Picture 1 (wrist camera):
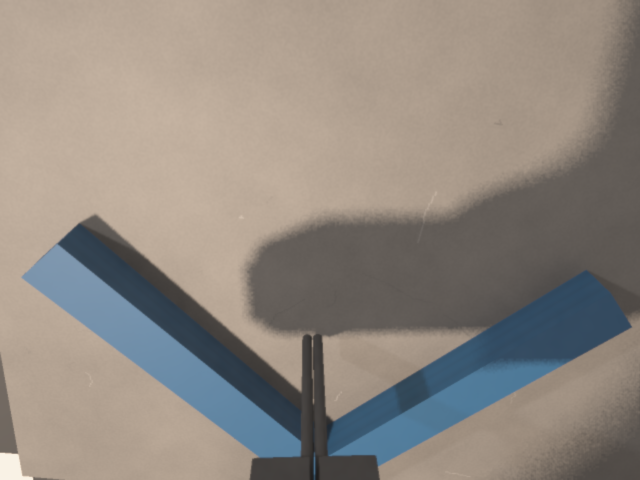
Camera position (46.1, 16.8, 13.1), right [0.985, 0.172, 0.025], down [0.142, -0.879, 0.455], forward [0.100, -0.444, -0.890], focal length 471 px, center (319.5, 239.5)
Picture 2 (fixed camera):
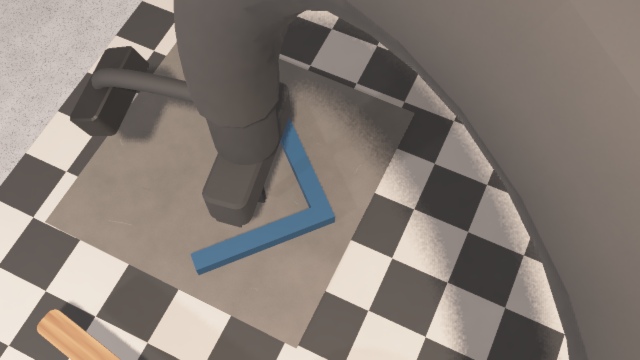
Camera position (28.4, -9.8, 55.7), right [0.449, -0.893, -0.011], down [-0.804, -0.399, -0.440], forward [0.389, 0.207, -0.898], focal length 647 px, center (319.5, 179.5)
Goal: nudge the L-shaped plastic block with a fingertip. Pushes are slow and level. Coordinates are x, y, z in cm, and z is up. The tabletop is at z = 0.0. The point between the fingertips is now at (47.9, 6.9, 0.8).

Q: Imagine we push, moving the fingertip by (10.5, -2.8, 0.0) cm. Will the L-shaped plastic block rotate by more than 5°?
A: Yes

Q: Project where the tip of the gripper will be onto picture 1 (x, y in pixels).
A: (574, 435)

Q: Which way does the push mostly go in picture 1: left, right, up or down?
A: right

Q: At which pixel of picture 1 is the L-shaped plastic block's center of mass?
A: (327, 381)

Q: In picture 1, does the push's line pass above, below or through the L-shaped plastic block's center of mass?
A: Above it
